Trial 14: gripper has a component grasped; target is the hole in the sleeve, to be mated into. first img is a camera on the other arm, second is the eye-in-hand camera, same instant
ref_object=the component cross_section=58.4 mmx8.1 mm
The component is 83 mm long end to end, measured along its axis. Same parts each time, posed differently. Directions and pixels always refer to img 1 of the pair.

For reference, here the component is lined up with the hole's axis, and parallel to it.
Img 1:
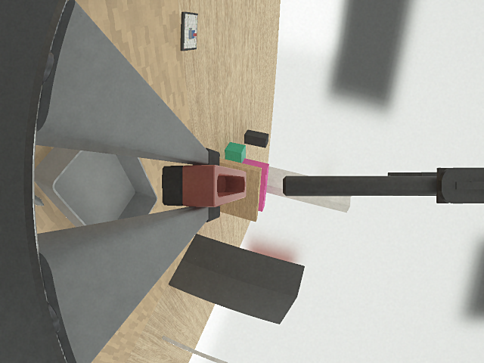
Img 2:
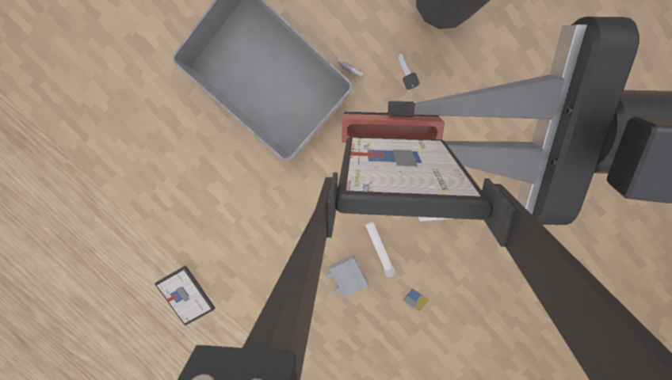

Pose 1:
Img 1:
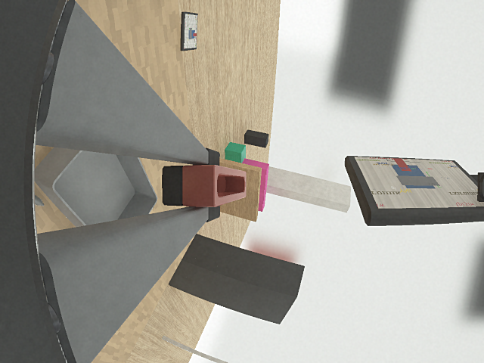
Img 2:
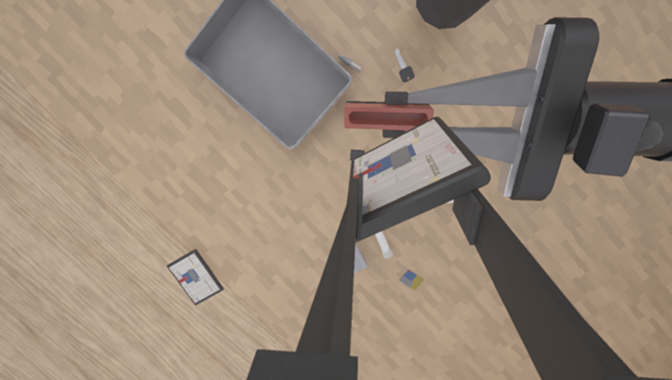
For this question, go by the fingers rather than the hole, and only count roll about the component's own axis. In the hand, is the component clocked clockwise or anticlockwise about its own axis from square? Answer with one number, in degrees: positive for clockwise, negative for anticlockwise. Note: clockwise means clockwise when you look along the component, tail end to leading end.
-31
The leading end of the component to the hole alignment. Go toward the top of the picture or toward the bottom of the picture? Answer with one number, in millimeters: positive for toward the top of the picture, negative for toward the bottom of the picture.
0.0
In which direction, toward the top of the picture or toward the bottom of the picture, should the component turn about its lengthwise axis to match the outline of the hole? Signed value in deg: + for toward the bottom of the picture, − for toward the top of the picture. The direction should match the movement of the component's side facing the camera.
-31
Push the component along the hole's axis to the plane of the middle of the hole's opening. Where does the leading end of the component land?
(234, 184)
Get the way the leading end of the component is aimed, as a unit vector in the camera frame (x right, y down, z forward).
[-0.98, -0.02, 0.19]
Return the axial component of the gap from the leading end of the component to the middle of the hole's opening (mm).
62.4 mm

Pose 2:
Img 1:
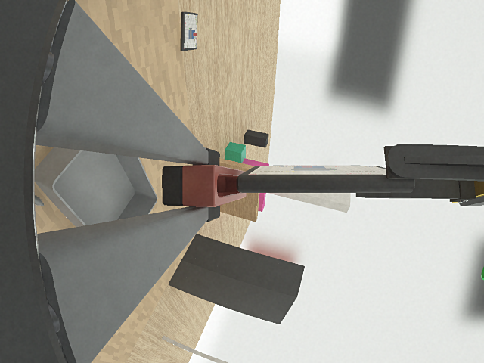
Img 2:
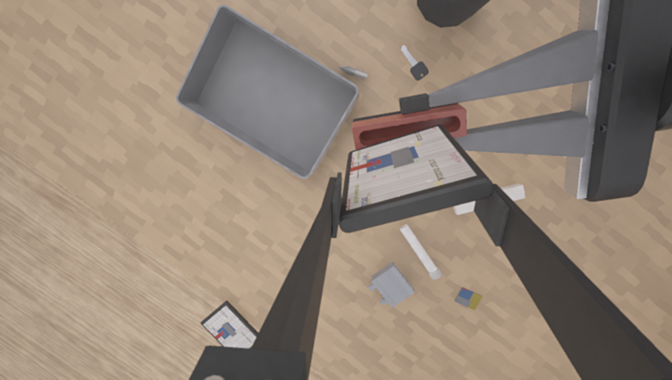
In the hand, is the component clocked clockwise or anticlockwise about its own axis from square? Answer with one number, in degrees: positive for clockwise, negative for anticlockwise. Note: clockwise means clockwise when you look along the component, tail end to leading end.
-20
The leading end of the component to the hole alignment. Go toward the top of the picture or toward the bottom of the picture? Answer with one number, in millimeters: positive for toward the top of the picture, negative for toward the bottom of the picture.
-4.5
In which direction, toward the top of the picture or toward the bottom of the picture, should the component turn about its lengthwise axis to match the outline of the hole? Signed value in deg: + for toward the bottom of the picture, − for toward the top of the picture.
-8
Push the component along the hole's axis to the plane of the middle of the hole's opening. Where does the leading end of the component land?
(238, 176)
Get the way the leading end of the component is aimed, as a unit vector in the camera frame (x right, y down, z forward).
[-0.98, 0.00, 0.20]
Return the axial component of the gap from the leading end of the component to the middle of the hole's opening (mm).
5.3 mm

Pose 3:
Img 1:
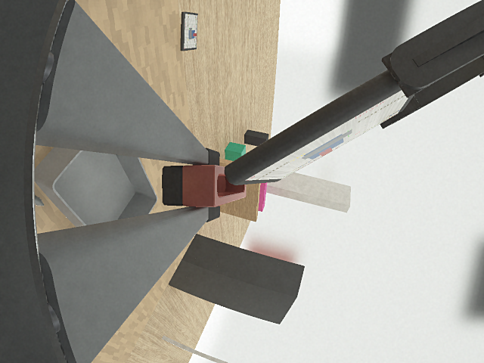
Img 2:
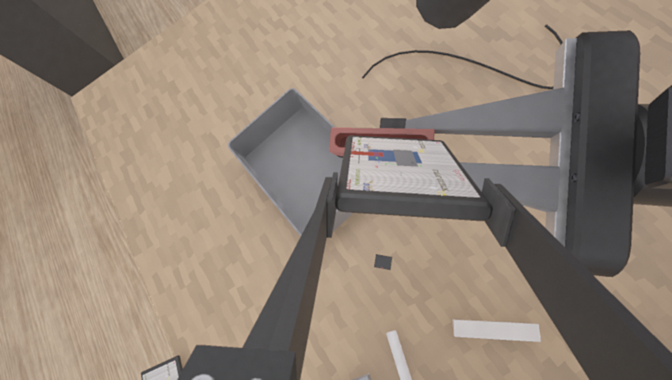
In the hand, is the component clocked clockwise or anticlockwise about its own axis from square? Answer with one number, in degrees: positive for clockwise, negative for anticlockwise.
1
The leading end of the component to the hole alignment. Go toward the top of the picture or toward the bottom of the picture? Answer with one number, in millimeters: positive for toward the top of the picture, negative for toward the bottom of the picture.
-4.1
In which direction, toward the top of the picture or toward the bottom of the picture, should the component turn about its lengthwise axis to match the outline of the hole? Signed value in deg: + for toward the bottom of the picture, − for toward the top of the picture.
2
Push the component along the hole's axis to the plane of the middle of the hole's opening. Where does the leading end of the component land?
(228, 176)
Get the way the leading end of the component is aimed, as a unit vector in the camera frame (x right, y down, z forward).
[-0.80, 0.46, 0.38]
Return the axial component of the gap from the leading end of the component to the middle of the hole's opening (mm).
12.5 mm
